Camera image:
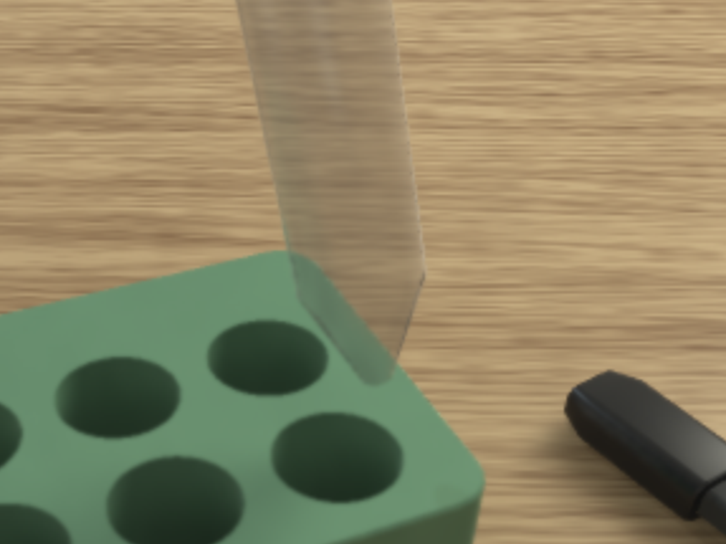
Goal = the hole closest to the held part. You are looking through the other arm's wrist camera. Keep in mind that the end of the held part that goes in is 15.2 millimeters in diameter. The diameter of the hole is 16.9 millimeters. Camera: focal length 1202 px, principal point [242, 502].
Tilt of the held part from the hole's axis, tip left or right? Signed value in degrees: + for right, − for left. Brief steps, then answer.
Tip at [376, 376]
30 mm back along its center line: [338, 147]
If it were straight, that would be at [399, 154]
The difference has a component of 62.1 px left
At about 9.44 px/mm, that's 62.1 / 9.44 = 6.6 mm
Its back end leans asin(6.6 / 30) = 13° that way, so its tip points right
=> 13
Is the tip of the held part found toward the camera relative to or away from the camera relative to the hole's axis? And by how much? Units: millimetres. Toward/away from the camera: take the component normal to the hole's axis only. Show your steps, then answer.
Tip at [376, 376], hole at [336, 456]
Gap along the axis ≈ 9.6 mm
Pushed straight in, it lands at [370, 434]
Its miss has a component of 24.3 px away from the camera
Scale that way ≈ 5.28 px/mm
Offset = 24.3 / 5.28 = 4.6 mm
=> Away, 4.6 mm
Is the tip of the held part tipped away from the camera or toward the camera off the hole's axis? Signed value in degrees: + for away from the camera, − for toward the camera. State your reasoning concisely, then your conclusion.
If it were straight, the held part would be seen about 51° from end-on
It's seen about 56° from end-on
Its back end leans 56 - 51 = 5° away from the camera, so its tip points toward the camera
=> -5
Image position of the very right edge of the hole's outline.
[403, 461]
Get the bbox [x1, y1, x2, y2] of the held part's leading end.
[361, 367, 392, 385]
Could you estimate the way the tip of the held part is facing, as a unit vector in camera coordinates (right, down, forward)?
[0.21, 0.75, 0.62]
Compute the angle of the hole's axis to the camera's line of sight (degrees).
47 deg
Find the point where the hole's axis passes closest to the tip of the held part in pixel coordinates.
[341, 397]
